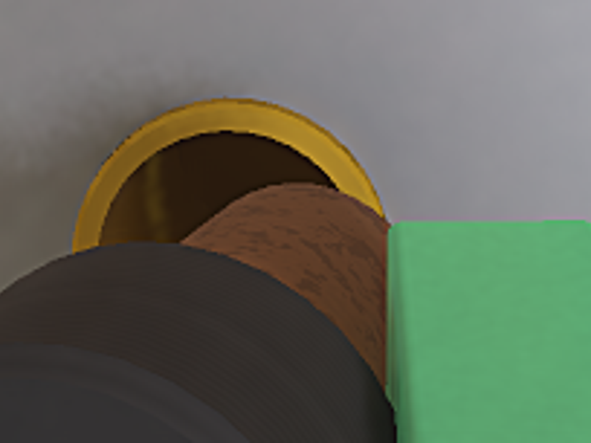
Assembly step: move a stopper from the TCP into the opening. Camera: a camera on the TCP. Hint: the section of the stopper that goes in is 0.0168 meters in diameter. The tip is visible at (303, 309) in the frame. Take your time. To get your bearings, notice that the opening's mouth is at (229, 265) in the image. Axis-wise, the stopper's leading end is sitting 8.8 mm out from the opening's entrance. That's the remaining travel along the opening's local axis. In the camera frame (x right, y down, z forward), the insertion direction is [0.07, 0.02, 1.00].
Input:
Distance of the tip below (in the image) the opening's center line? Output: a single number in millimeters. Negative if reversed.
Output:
0

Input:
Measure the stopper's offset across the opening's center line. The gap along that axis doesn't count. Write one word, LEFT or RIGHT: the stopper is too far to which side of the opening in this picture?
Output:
RIGHT

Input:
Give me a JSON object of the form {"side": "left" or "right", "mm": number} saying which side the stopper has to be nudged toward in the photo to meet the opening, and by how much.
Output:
{"side": "left", "mm": 5}

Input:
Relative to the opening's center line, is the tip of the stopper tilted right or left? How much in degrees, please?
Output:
right, 9°

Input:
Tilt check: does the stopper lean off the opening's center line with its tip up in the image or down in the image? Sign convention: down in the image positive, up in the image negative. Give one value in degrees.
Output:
-1
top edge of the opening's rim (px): (229, 130)
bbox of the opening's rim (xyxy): [97, 130, 363, 399]
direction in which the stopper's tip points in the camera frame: [0.24, 0.00, 0.97]
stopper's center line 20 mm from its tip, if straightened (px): (284, 420)
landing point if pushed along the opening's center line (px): (309, 272)
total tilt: 9°
